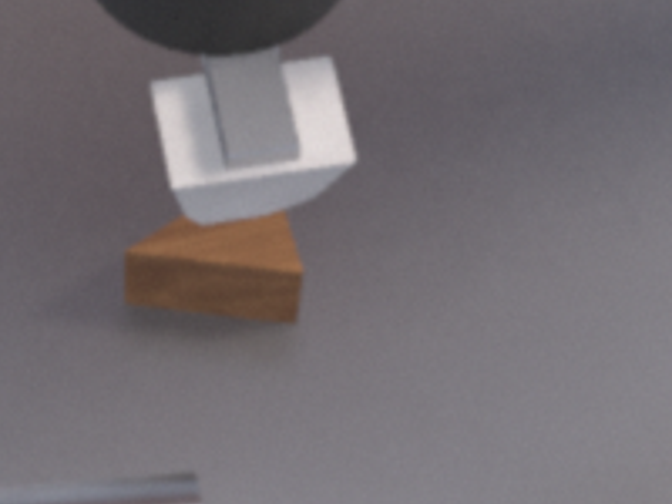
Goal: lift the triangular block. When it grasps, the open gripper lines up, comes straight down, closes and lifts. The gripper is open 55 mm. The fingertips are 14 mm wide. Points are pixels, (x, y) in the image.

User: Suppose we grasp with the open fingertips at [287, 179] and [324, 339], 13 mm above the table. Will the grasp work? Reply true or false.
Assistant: true
